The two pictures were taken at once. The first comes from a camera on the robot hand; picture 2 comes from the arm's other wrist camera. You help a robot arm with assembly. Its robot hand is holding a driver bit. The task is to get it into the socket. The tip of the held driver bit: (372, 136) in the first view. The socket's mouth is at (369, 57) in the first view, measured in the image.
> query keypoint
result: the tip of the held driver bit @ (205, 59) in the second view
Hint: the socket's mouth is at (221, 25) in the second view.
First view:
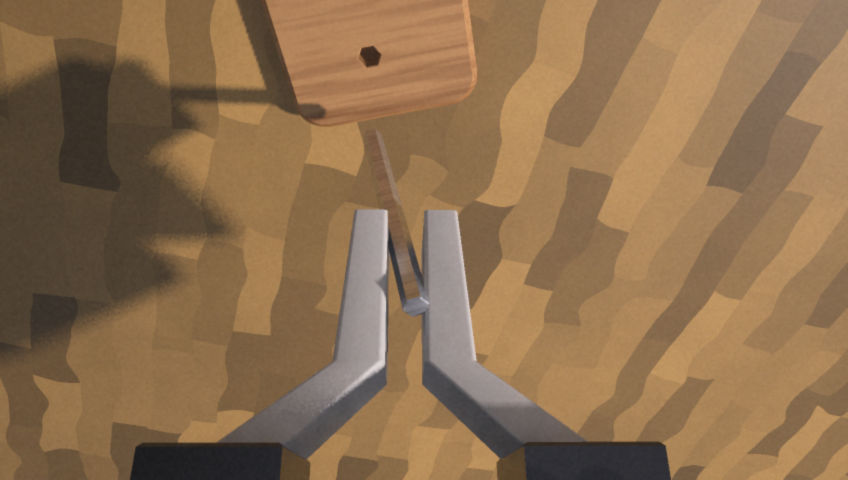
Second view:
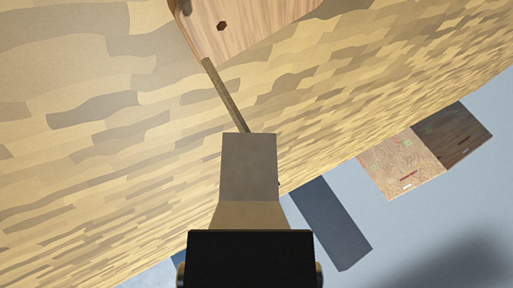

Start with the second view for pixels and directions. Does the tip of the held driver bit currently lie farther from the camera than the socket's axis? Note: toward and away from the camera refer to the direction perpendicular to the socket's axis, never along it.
no
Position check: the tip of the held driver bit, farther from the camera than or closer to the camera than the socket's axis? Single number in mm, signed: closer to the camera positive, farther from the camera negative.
3.6
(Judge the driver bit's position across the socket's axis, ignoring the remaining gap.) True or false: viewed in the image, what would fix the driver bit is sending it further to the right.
True
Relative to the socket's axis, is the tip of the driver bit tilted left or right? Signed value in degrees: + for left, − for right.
-4
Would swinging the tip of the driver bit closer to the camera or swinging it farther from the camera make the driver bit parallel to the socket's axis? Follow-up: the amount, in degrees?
farther, 7°
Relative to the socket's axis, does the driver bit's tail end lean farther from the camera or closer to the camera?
farther
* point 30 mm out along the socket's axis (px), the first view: (363, 118)
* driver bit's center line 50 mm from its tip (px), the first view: (415, 303)
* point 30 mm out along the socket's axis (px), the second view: (263, 85)
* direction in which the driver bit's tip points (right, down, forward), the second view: [-0.48, -0.86, 0.18]
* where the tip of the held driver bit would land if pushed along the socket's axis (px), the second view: (191, 39)
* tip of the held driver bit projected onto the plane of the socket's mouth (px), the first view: (373, 114)
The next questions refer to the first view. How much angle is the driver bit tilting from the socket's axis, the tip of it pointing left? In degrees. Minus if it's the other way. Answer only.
8
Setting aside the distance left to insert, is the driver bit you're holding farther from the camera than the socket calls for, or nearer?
Farther
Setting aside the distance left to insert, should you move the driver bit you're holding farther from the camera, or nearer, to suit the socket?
Nearer
